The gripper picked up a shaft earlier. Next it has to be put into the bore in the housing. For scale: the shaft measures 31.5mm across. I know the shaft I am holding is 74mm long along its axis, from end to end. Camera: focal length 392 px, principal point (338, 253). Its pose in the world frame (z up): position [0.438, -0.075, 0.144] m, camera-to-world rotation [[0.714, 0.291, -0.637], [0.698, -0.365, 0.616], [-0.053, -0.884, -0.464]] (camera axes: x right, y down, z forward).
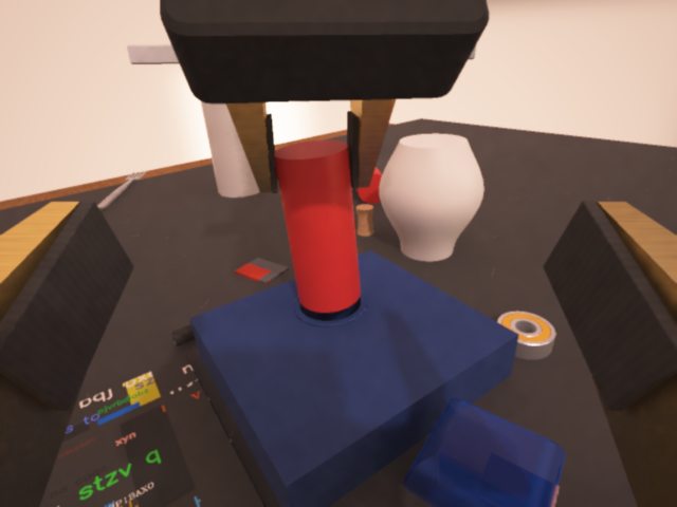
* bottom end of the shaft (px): (329, 293)
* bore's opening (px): (330, 302)
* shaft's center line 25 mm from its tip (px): (324, 250)
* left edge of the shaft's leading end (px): (299, 297)
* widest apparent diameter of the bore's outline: 62 px
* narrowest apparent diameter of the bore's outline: 35 px
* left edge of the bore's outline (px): (299, 304)
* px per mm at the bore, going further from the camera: 1.1
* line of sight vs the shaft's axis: 56 deg
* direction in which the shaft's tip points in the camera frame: [0.10, 0.88, 0.47]
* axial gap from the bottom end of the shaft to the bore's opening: 6.6 mm
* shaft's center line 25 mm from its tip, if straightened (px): (326, 250)
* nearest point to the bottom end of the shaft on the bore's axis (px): (329, 291)
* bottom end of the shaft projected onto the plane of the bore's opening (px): (330, 304)
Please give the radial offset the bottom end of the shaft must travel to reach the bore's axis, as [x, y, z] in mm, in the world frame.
[-1.7, 1.3, 0.0]
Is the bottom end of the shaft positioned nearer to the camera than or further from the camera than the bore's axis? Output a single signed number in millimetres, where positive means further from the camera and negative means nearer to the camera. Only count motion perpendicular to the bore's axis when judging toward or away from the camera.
-2.2
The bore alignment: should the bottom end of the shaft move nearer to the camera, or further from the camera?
further
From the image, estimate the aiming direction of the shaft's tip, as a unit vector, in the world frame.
[0.02, 0.04, -1.00]
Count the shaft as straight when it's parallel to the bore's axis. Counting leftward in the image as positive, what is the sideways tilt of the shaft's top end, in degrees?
3°
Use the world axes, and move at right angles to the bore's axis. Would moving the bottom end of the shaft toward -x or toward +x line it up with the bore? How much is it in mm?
1.7 mm -x
